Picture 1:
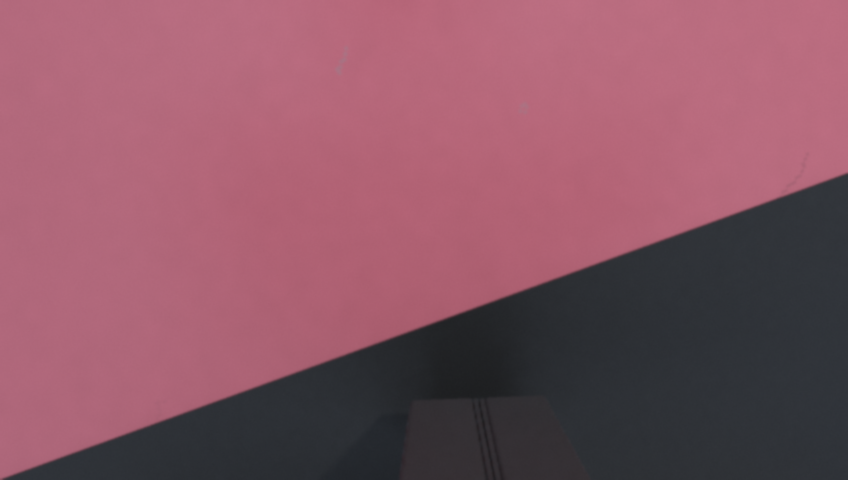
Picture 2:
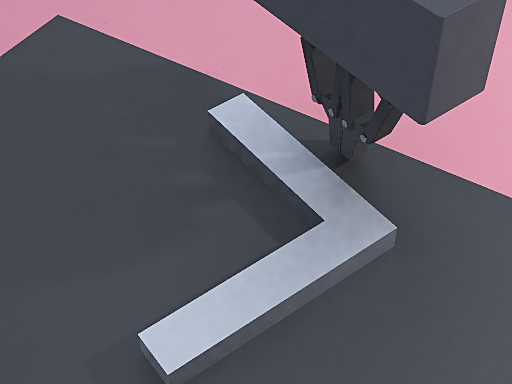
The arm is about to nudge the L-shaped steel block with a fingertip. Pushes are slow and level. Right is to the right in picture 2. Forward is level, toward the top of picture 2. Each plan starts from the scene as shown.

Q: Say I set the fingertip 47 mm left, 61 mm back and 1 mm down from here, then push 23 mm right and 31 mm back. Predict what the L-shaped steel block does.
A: It slides along with almost no turn.

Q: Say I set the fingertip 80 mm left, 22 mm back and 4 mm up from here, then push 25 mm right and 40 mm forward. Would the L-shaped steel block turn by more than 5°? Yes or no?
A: Yes

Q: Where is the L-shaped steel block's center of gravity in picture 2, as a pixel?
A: (277, 227)

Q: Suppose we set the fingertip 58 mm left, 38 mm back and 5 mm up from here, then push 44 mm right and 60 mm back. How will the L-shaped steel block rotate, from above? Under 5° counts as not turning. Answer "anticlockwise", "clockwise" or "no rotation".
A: no rotation

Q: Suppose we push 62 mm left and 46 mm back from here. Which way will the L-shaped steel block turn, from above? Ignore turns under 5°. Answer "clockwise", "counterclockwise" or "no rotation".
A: counterclockwise

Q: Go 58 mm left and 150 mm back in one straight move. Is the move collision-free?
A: No.

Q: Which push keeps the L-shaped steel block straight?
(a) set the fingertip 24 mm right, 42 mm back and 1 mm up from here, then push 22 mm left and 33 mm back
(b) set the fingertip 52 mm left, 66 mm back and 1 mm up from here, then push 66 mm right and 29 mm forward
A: (b)

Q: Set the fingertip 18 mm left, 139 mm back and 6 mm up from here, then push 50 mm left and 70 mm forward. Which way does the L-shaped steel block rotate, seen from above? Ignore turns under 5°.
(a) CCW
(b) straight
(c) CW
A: c

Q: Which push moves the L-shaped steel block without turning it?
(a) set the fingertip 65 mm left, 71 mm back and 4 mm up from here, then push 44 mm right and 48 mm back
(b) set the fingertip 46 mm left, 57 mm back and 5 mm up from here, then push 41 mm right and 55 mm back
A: (b)

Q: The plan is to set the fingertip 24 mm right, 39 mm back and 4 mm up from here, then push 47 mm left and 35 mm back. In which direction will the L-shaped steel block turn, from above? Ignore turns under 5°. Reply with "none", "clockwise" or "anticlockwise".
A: clockwise

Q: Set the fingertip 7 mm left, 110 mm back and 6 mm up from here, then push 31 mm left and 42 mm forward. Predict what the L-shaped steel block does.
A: It slides along with almost no turn.

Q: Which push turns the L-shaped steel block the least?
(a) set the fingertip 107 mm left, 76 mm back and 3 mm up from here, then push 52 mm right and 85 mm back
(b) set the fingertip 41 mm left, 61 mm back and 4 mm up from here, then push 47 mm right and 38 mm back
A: (b)

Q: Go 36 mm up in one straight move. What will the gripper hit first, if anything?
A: Nothing
